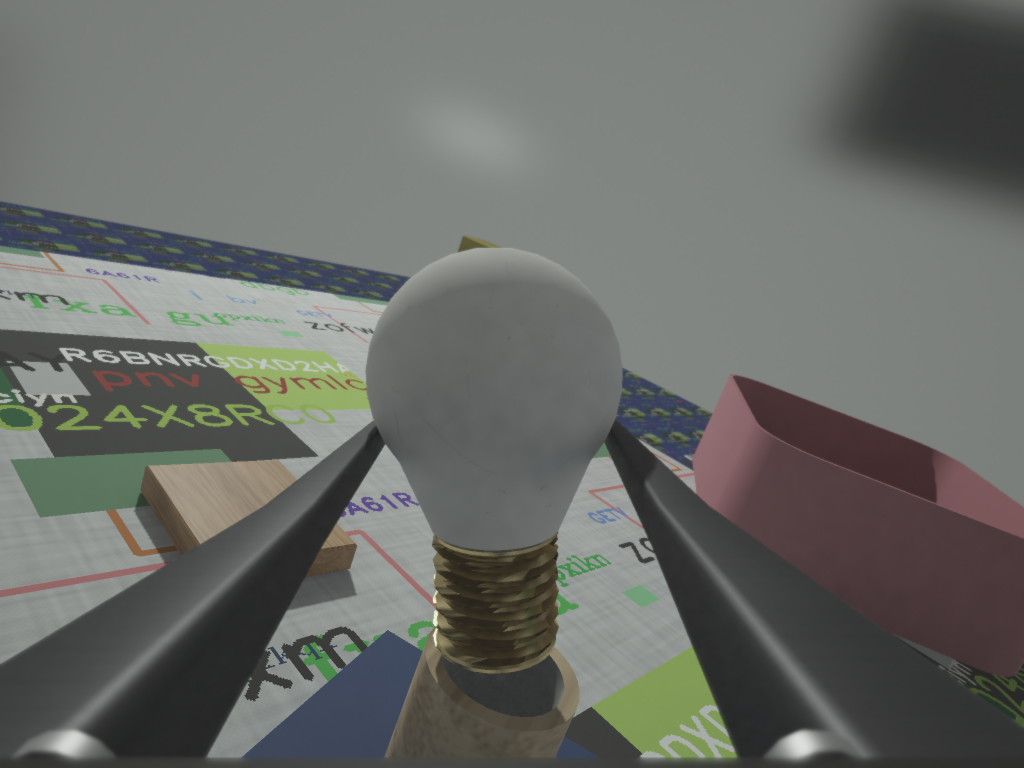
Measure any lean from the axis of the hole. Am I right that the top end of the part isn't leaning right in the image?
Yes

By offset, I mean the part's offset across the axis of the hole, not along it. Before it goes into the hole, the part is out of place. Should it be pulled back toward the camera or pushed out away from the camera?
Pushed out

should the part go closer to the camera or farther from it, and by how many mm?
farther from the camera, 2.1 mm

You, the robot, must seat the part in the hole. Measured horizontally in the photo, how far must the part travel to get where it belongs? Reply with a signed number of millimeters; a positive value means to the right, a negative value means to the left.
+3.5 mm

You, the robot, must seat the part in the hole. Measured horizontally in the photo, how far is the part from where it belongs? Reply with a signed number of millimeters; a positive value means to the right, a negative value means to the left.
-3.5 mm

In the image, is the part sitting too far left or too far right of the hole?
Left
